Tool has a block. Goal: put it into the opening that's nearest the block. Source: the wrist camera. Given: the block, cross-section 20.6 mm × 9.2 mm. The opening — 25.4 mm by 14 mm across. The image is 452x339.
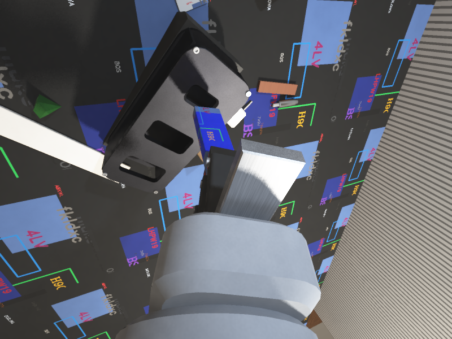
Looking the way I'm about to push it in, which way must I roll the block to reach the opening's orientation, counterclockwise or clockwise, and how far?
Clockwise, 28°.
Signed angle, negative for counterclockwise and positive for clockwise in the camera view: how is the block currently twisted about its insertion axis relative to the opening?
-28°
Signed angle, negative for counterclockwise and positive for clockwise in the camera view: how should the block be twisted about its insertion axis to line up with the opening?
28°
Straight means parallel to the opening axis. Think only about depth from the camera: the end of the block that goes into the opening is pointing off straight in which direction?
Toward the camera
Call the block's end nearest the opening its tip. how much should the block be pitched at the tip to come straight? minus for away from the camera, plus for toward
-3°
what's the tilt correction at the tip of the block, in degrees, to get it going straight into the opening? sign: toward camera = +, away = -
-3°
